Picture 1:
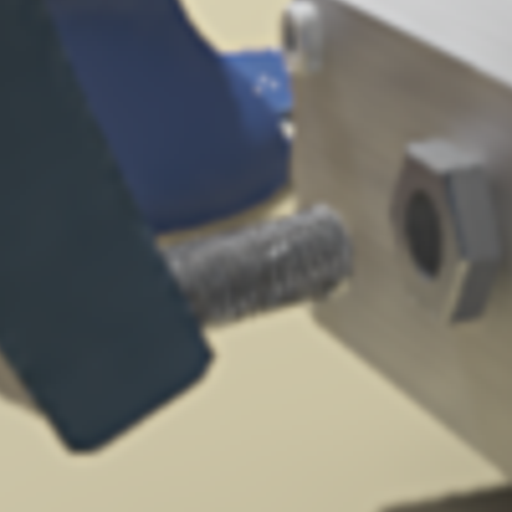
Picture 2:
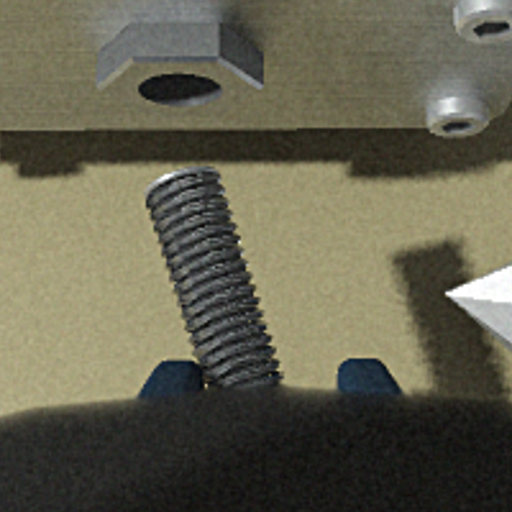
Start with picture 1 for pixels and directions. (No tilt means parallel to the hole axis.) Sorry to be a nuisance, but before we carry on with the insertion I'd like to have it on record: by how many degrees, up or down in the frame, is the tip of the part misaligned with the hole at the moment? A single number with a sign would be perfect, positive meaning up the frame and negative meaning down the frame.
+6°
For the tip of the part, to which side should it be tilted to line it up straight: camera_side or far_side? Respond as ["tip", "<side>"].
["tip", "camera_side"]
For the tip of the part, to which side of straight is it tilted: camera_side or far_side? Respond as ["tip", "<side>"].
["tip", "far_side"]
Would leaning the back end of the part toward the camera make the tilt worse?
Yes
